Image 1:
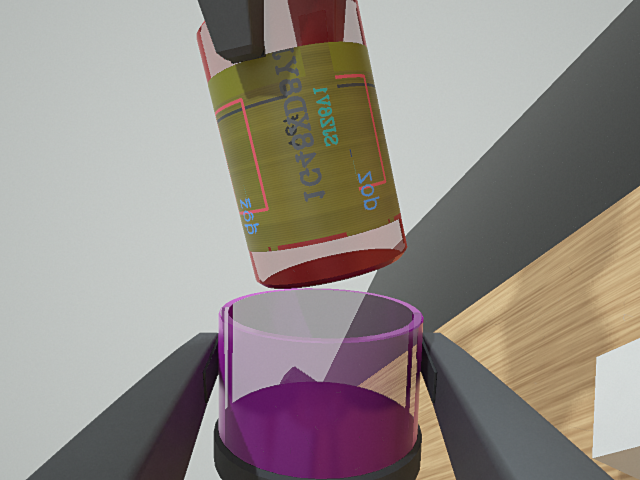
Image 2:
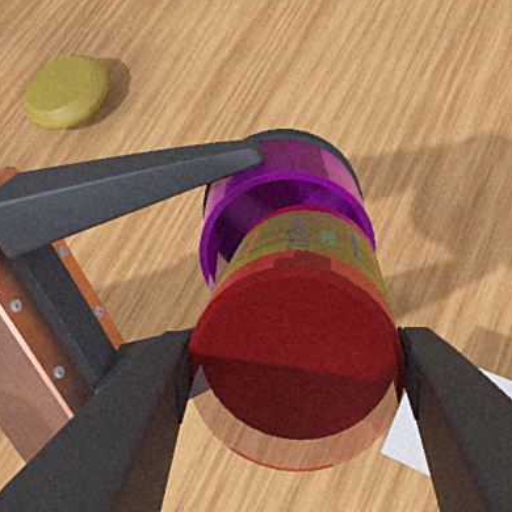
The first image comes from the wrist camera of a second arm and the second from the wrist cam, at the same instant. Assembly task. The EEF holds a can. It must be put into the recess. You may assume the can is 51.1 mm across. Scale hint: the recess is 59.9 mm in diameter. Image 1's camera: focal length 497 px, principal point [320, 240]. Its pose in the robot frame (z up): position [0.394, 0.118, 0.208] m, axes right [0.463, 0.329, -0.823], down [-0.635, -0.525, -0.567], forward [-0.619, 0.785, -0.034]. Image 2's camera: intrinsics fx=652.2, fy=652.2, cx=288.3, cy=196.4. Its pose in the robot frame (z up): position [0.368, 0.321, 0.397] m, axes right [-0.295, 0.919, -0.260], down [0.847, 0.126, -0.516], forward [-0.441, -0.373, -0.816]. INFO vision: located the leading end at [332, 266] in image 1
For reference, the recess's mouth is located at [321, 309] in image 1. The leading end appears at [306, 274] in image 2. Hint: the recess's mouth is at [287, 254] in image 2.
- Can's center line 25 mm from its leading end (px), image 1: [315, 193]
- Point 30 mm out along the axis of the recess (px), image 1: [323, 217]
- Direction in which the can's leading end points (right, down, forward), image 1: [0.22, 0.97, 0.13]
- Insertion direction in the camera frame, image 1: [-0.03, 0.99, 0.12]
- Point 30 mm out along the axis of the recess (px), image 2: [292, 296]
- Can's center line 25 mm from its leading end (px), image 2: [303, 297]
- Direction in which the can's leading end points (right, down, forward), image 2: [0.06, -0.17, 0.98]
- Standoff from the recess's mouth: 13 mm
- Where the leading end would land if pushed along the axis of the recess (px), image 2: [303, 257]
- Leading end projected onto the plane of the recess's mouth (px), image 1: [331, 306]

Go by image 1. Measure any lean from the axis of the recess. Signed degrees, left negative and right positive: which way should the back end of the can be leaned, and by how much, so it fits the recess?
+14°

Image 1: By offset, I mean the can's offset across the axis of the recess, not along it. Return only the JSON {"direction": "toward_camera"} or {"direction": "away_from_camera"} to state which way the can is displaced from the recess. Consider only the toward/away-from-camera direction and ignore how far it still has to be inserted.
{"direction": "away_from_camera"}
